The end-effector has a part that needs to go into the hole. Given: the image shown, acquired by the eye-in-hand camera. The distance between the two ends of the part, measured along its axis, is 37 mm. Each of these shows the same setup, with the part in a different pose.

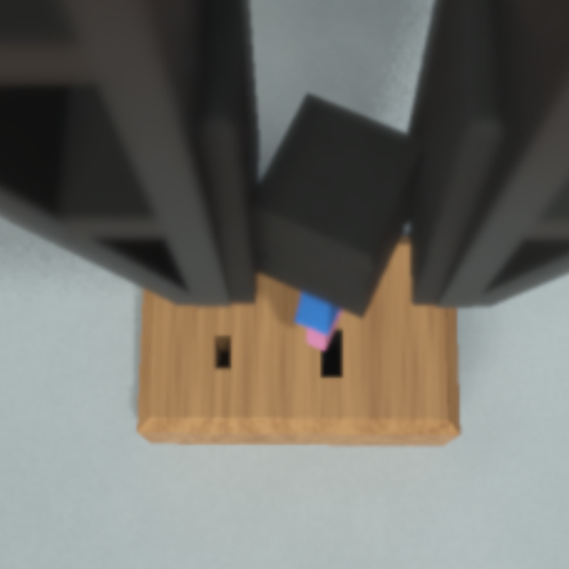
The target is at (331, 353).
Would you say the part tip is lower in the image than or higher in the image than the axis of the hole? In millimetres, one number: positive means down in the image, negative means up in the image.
0

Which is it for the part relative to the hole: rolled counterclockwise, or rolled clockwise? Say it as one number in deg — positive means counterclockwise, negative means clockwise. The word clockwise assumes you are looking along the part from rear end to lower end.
-25

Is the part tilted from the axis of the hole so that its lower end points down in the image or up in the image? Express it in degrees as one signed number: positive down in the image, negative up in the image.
5
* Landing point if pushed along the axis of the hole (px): (320, 353)

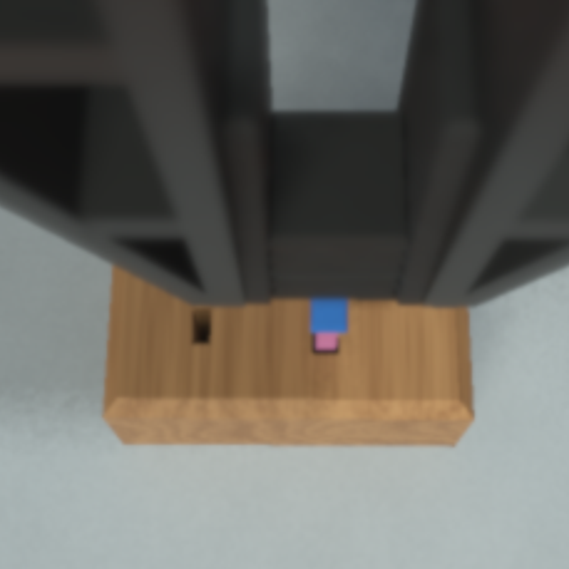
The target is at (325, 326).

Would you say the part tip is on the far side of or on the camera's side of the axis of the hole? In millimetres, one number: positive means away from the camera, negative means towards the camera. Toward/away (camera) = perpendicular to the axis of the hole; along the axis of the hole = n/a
0

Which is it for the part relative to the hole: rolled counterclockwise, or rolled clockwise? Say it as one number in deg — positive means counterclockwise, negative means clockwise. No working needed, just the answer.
0

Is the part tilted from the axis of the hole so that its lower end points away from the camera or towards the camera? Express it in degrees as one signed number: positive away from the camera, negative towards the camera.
0
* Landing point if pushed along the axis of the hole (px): (325, 326)

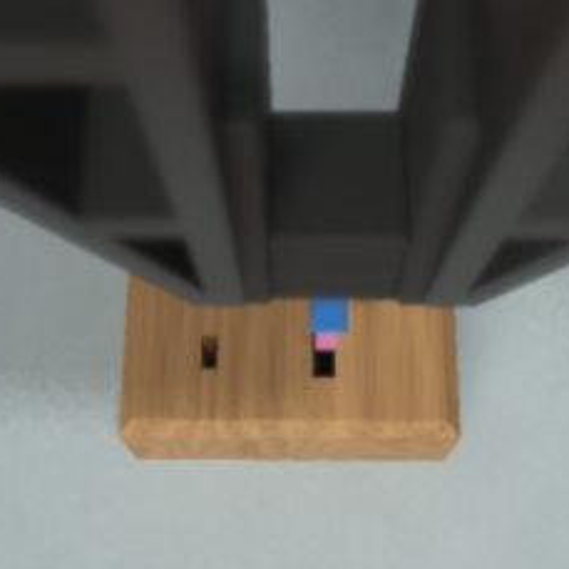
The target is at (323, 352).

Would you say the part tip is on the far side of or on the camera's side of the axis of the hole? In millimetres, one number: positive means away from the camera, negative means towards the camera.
0

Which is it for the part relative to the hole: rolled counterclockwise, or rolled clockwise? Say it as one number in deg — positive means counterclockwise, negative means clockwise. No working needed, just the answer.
0

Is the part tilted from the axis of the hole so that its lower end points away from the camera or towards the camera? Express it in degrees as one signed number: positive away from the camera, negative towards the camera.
0
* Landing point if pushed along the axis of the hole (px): (323, 352)

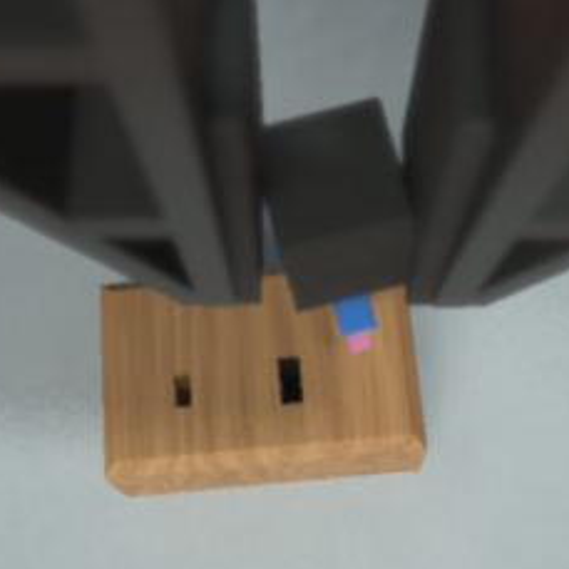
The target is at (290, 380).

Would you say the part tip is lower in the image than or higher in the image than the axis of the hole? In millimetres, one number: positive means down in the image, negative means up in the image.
-1

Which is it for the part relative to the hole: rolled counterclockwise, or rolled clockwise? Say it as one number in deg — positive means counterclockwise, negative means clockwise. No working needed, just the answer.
8

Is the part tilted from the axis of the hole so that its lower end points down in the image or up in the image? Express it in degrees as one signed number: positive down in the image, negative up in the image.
0
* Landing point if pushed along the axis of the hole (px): (354, 371)
